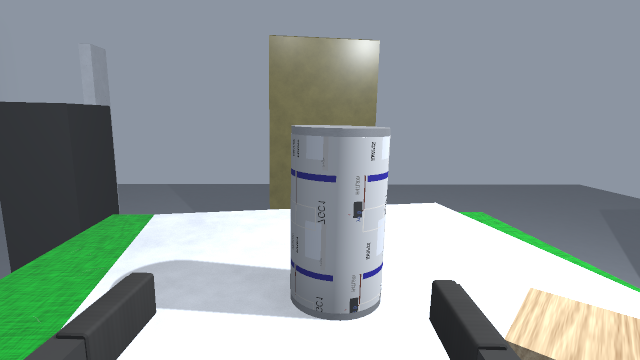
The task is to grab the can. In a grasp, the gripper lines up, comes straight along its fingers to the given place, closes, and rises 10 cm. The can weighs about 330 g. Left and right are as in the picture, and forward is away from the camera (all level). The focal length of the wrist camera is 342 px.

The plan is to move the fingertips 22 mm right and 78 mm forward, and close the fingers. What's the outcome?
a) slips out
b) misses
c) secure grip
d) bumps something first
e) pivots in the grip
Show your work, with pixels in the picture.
Open fingertips: [252, 228] and [425, 232]
Their height above the table: 61 mm
Way in: clear.
Between the pads: nothing. They close 2 mm short of it.
Answer: b
